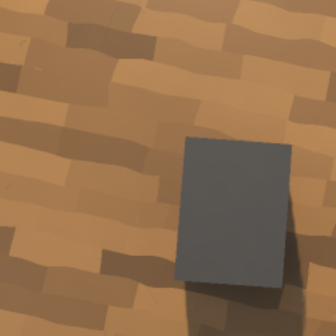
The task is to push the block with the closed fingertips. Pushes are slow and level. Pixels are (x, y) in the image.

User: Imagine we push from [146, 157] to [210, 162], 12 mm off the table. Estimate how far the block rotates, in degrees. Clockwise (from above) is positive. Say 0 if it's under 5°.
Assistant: 26
